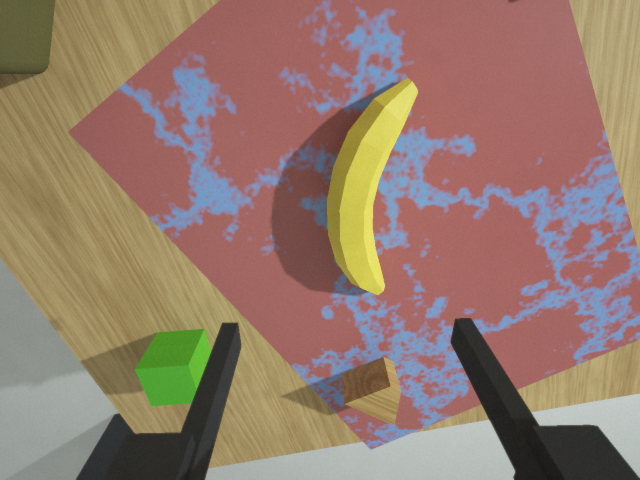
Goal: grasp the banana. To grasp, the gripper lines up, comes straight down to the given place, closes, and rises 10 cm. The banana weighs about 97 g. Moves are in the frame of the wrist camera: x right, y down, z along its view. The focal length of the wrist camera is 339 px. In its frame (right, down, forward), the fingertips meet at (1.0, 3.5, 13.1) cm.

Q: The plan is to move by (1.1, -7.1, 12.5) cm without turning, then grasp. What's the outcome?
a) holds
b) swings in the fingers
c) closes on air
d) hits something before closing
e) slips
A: a

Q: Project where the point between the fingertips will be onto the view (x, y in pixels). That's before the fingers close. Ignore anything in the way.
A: (347, 192)

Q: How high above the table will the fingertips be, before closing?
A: 0.7 cm

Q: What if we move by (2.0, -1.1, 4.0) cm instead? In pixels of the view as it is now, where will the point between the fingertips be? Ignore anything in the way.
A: (379, 289)

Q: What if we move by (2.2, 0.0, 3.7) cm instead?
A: (385, 311)

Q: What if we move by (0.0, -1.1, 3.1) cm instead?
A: (341, 291)

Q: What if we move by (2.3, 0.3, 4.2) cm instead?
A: (385, 315)
